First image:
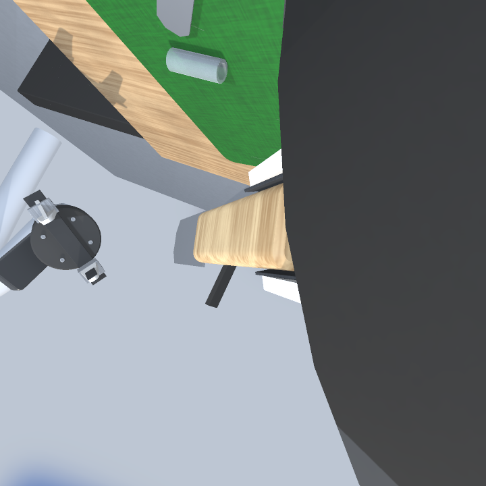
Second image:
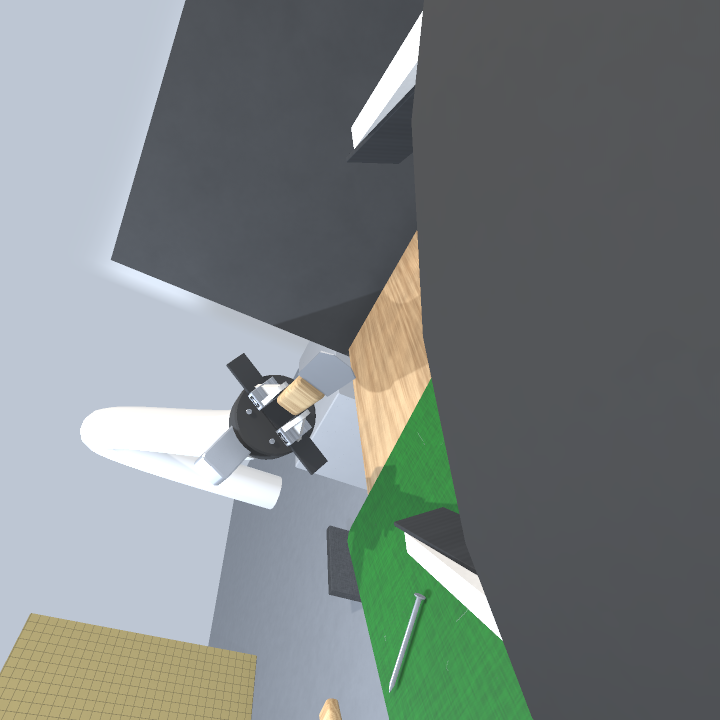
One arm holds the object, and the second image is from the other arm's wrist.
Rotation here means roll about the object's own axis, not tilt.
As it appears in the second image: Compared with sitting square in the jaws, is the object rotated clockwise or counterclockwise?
counterclockwise

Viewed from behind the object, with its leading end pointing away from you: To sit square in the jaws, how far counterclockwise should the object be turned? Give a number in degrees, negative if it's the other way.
16
